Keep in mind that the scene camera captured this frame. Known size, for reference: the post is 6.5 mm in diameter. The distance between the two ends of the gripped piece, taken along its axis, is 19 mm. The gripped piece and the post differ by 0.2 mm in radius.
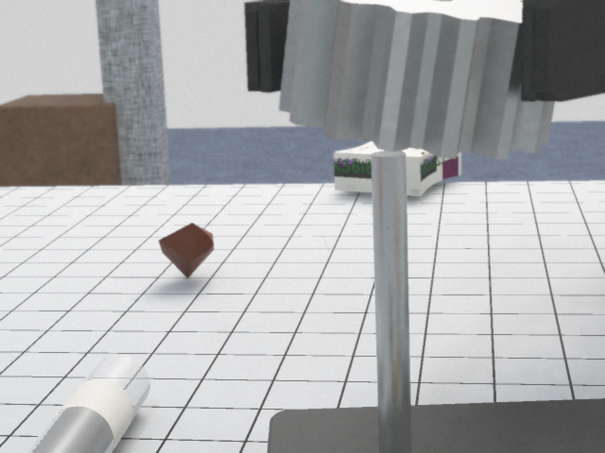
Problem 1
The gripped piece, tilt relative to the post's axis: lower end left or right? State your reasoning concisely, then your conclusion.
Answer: Lower end at (412, 122)
10 mm back along its center line: (421, 57)
If it were straight, that would be at (411, 56)
The difference has a component of 10.4 px right
At about 6.71 px/mm, that's 10.4 / 6.71 = 1.5 mm
Its top leans asin(1.5 / 10) = 9° that way, so its lower end points left
So: Left
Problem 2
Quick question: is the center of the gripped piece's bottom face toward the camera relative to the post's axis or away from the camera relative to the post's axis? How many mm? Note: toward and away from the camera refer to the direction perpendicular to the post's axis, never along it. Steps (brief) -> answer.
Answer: Lower end at (412, 122), post at (388, 153)
Gap along the axis ≈ 11.3 mm
Pushed straight on, it lands at (413, 194)
Its miss has a component of 41.0 px toward the camera
Scale that way ≈ 1.14 px/mm
Offset = 41.0 / 1.14 = 36.0 mm
So: Toward, 36.0 mm
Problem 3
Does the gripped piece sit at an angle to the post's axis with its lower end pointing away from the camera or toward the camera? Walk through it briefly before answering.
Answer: If it were straight, the gripped piece would be seen about 81° from end-on
It's seen about 78° from end-on
Its top leans 81 - 78 = 3° toward the camera, so its lower end points away from the camera
So: Away
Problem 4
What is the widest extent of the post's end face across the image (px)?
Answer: 35 px
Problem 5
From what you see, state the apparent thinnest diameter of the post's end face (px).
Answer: 6 px
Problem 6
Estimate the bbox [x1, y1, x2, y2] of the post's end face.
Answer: [371, 150, 405, 156]
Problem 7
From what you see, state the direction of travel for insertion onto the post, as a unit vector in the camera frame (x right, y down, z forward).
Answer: [0.04, 0.97, 0.24]
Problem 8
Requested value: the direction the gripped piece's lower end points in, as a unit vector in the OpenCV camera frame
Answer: [-0.11, 0.94, 0.31]
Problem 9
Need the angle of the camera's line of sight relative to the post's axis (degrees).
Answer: 80°
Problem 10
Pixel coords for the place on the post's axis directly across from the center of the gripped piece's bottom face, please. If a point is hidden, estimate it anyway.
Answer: (387, 92)
